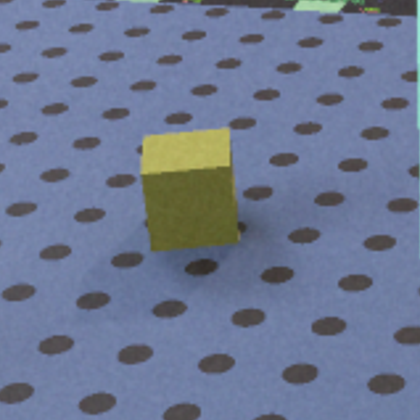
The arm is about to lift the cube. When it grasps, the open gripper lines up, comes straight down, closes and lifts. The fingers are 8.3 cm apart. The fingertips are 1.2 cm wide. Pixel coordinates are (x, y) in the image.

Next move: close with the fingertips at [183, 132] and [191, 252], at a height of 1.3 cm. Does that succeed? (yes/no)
yes
